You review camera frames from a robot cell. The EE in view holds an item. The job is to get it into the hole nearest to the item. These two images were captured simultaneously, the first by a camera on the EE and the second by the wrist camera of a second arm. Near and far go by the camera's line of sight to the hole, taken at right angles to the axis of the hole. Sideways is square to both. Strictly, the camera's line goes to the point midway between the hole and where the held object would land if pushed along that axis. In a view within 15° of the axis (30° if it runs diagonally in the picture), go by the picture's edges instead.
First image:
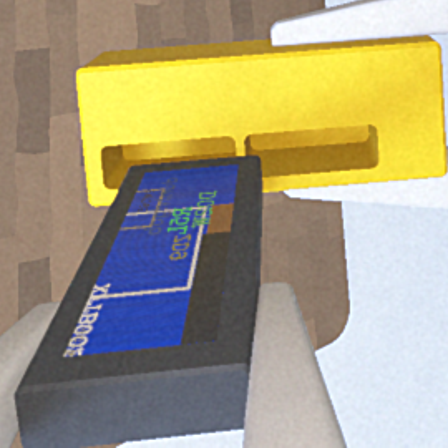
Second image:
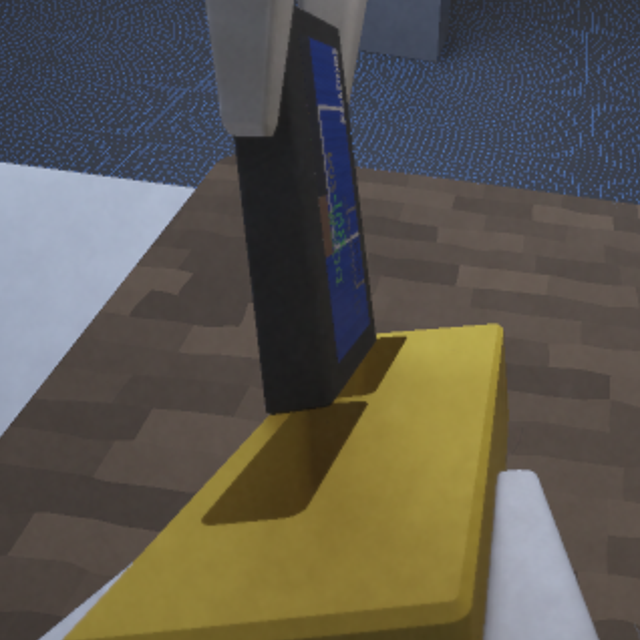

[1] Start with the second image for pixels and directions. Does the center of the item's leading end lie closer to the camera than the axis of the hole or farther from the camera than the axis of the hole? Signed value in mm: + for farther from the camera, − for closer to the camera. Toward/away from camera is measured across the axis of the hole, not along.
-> -5
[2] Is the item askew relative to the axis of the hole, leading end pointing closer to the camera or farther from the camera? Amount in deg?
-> 0°
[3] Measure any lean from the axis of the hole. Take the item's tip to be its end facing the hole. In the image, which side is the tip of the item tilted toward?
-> Right
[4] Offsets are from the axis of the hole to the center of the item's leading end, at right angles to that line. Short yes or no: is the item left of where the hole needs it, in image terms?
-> Yes
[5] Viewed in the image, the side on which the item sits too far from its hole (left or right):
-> Left
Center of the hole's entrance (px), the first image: (169, 163)
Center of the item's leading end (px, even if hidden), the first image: (196, 178)
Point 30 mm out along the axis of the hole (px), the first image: (139, 227)
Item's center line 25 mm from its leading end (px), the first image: (180, 239)
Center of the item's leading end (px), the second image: (328, 374)
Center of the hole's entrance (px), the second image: (362, 363)
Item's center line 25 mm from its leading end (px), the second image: (311, 233)
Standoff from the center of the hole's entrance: 1 mm
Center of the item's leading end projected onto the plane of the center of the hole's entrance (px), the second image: (328, 378)
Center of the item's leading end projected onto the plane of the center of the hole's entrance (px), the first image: (197, 177)
